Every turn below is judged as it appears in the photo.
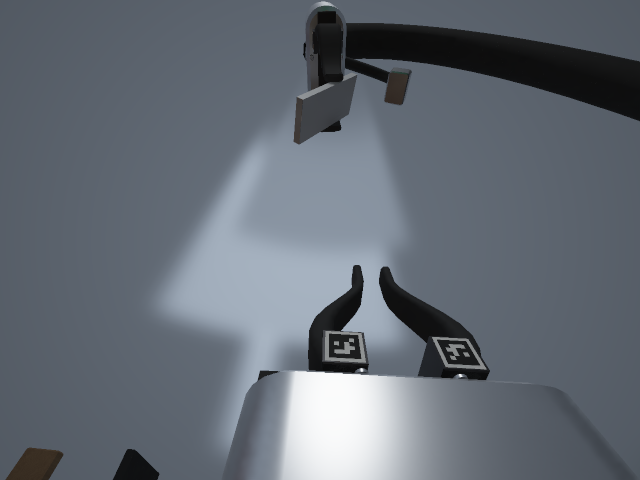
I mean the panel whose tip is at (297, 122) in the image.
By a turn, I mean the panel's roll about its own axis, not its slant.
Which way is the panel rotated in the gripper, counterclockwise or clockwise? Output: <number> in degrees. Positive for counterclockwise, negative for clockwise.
-10
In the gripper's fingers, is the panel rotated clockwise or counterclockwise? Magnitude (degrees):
10° clockwise
